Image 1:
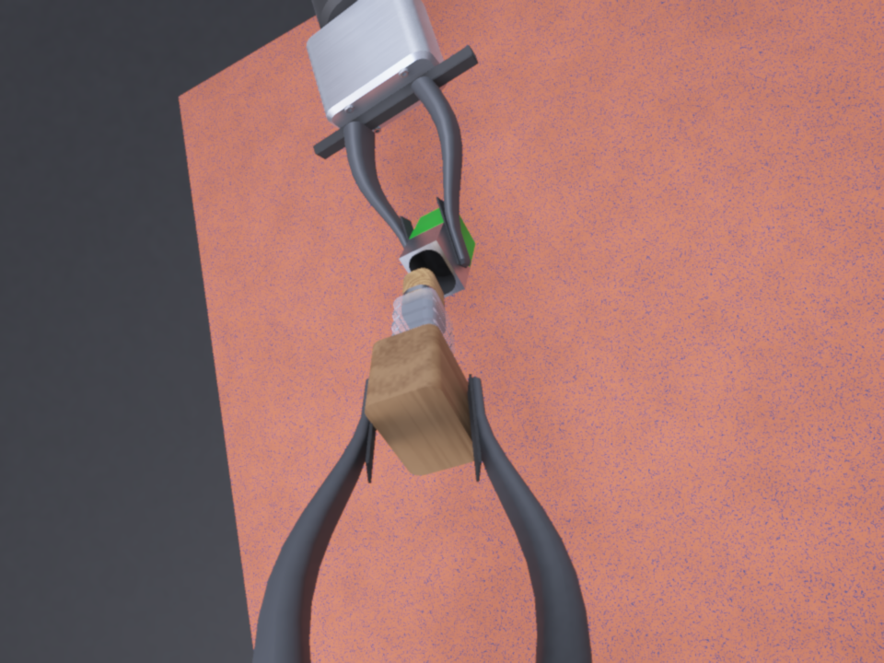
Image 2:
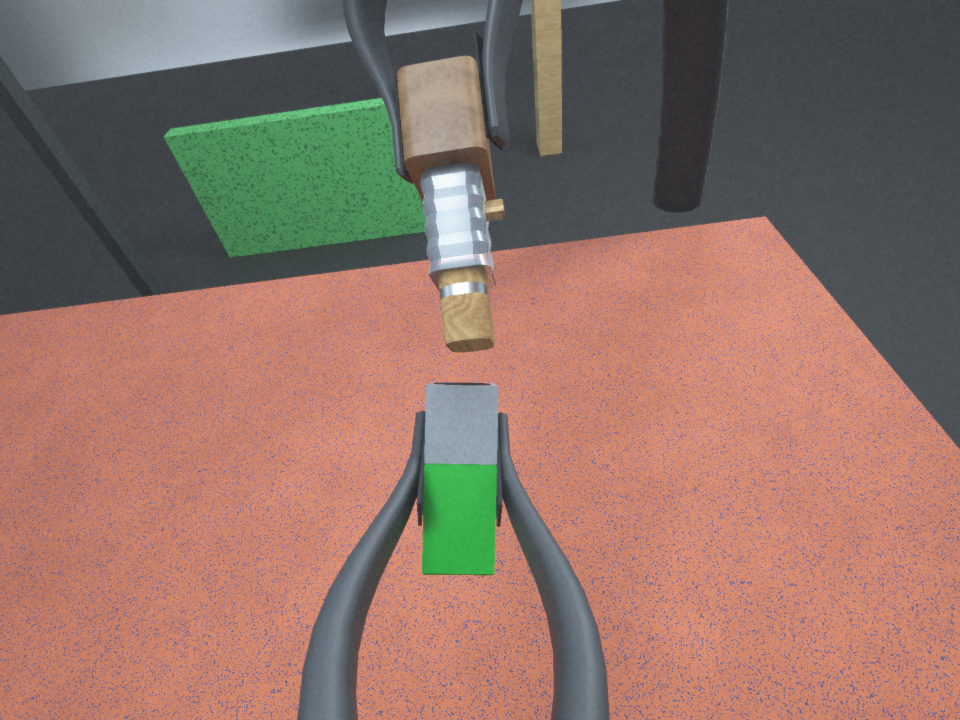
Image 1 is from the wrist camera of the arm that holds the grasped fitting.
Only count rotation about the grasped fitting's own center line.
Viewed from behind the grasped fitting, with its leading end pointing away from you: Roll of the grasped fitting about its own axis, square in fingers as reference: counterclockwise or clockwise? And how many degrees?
counterclockwise, 24°

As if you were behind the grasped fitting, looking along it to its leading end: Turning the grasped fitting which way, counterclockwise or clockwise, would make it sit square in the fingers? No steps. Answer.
clockwise

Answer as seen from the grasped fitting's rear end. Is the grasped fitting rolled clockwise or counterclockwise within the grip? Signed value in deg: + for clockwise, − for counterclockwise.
-24

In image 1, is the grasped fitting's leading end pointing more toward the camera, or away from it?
away
